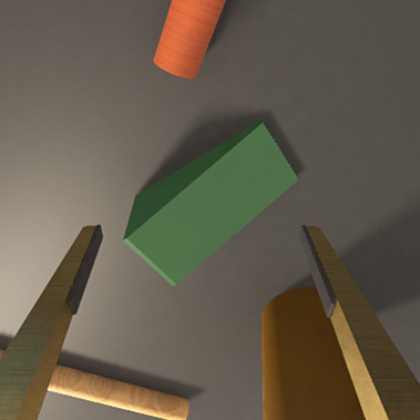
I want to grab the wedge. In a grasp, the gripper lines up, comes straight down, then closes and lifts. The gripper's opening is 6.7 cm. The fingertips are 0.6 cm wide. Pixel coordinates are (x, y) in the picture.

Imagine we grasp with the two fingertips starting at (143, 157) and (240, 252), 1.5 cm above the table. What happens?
It's held firmly, and lifts cleanly.
